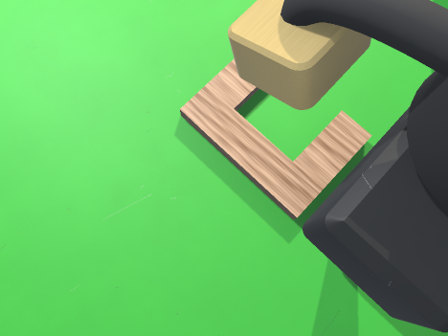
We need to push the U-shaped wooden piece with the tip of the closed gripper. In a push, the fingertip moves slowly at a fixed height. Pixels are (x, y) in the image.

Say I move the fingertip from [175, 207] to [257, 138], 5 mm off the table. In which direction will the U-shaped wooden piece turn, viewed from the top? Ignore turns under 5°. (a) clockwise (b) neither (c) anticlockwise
b
